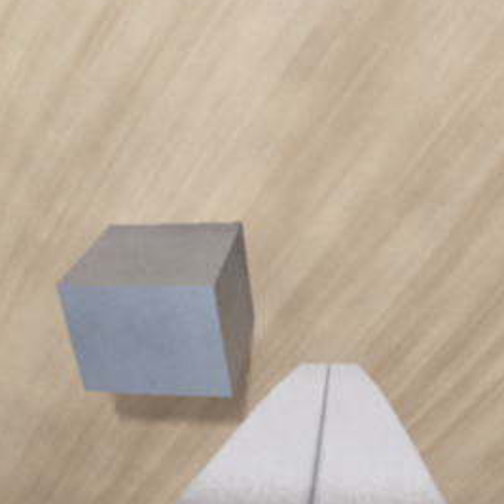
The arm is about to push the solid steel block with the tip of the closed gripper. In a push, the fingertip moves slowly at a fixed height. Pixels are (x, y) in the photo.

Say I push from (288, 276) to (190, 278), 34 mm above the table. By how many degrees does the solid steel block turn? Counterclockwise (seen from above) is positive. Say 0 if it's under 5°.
23
